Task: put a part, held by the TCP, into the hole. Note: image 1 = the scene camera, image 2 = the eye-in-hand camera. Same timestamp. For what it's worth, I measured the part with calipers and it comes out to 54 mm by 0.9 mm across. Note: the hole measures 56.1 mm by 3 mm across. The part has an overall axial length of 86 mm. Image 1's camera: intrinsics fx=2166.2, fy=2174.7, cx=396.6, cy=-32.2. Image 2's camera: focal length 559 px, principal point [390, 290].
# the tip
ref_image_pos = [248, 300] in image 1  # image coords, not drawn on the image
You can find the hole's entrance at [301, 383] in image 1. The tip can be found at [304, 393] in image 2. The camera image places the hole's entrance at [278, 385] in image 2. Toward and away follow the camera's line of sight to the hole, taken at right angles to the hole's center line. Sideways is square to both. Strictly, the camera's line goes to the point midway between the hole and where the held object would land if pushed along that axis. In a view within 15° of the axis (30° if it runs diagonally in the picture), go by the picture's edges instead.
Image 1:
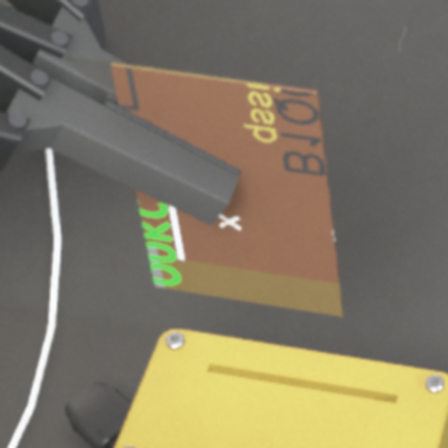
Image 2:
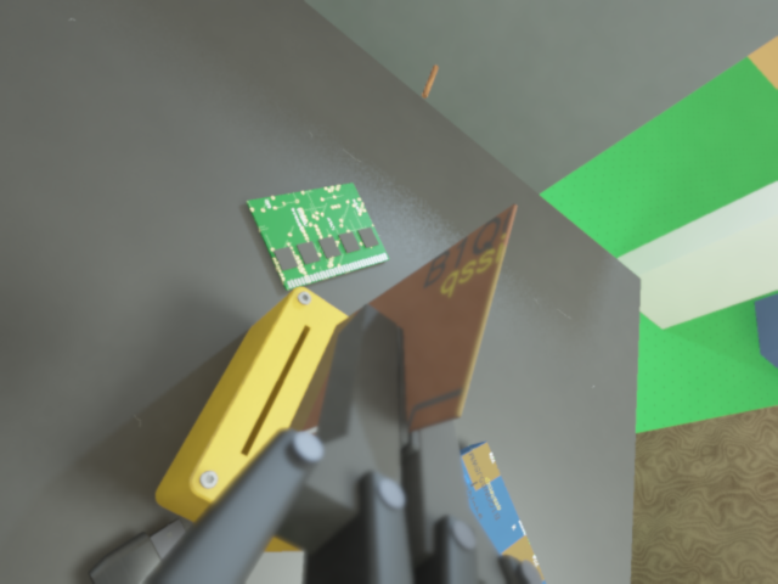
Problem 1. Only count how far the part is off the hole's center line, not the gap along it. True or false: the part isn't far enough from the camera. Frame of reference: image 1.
False

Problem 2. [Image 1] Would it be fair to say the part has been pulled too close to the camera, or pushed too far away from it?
pushed

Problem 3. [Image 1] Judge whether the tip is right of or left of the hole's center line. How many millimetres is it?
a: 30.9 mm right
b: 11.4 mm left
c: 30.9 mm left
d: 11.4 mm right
b
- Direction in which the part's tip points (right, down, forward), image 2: [-0.54, 0.36, 0.76]
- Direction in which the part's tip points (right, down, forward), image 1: [0.06, 0.75, 0.66]
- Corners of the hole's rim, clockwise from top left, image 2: [305, 324], [311, 328], [247, 457], [239, 453]
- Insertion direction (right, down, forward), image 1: [0.06, 0.75, 0.66]
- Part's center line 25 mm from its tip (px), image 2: [343, 373]
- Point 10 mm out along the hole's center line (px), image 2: [289, 378]
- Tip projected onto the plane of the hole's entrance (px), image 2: [264, 414]
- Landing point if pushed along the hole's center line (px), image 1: [260, 377]
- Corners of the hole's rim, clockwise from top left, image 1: [209, 363], [398, 395], [396, 403], [206, 371]
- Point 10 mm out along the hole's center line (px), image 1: [298, 361]
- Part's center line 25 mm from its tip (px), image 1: [238, 240]
